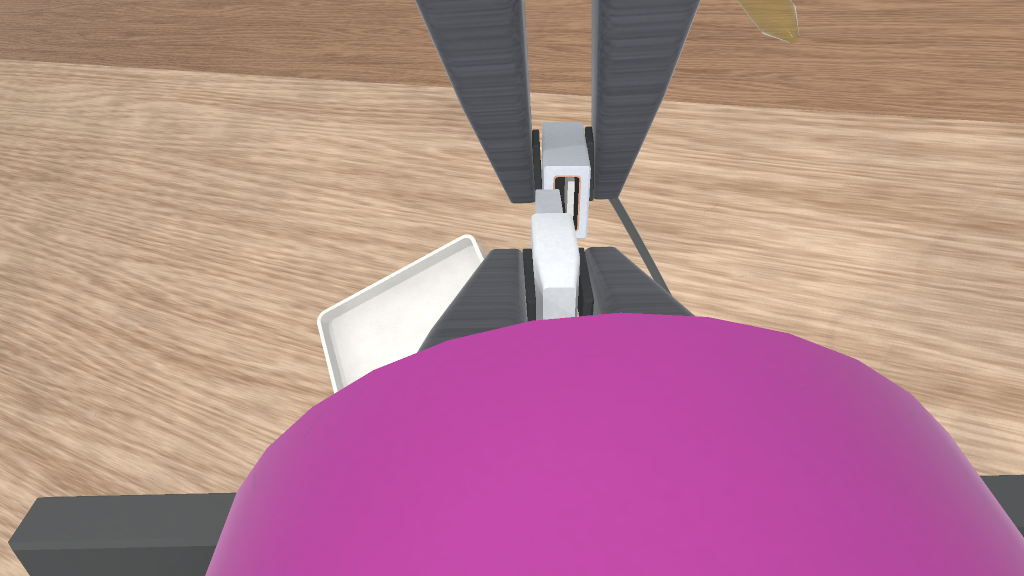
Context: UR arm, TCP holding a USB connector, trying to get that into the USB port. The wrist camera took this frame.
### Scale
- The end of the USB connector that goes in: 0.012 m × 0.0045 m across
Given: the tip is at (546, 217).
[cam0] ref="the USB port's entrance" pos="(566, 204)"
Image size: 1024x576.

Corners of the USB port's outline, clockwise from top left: (555, 177), (579, 177), (577, 230), (553, 230)
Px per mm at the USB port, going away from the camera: 4.3
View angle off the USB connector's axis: 29°
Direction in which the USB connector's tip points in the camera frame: [-0.02, -0.57, 0.82]
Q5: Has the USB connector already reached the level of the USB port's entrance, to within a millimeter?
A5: No
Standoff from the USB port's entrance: 11.1 mm
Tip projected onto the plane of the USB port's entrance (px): (545, 190)
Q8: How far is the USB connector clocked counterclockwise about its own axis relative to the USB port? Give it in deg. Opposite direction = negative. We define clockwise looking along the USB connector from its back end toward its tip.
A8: 0
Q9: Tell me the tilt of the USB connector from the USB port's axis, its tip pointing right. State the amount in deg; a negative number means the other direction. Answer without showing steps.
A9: -2
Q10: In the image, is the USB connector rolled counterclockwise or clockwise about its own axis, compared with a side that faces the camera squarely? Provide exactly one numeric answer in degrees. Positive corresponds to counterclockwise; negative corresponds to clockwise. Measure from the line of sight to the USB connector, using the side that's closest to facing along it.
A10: -7
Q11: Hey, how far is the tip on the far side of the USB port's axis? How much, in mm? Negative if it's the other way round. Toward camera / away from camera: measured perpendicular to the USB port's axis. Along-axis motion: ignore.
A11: -3.5
